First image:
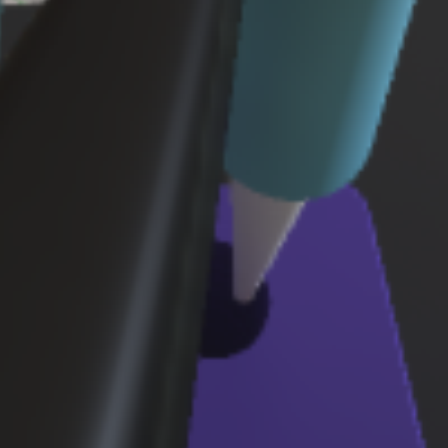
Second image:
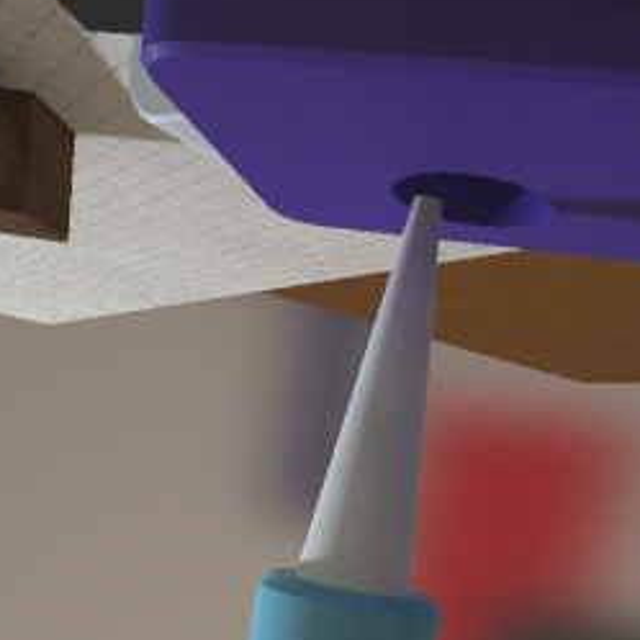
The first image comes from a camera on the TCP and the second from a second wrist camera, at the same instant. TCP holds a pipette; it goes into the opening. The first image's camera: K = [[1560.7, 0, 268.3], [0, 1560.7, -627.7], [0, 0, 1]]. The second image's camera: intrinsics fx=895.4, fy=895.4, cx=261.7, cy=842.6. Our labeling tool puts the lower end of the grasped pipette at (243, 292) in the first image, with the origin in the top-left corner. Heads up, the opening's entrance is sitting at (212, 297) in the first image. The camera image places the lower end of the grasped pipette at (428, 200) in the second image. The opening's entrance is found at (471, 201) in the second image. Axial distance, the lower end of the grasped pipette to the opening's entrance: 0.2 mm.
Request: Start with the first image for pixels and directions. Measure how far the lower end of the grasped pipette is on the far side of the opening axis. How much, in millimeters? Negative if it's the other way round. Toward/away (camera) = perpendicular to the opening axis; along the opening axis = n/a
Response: +1.2
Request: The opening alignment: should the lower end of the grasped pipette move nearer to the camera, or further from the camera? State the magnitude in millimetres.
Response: nearer, 1.2 mm
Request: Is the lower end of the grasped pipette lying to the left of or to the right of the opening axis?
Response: right
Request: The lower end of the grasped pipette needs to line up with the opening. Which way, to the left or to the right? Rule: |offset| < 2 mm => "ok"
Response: left
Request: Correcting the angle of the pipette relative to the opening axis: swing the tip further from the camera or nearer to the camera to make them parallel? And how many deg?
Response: 0 degrees
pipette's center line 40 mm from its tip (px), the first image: (309, 22)
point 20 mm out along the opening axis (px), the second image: (407, 505)
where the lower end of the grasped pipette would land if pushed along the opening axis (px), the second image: (428, 197)
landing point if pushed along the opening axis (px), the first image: (242, 293)
